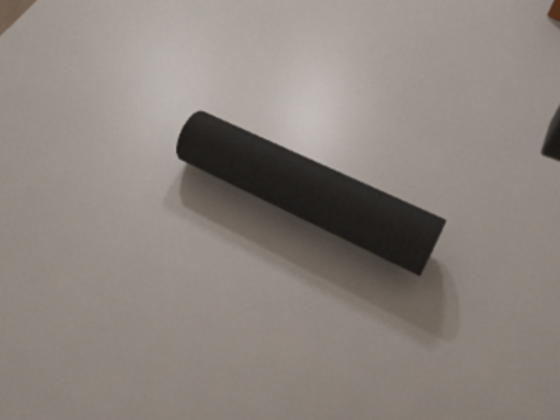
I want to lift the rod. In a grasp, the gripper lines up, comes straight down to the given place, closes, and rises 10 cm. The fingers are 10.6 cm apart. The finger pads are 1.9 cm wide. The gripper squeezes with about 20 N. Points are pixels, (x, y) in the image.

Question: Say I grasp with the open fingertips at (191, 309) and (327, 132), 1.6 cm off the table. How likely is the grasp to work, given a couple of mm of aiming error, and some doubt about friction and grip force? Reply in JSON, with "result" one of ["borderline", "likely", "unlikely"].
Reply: {"result": "borderline"}
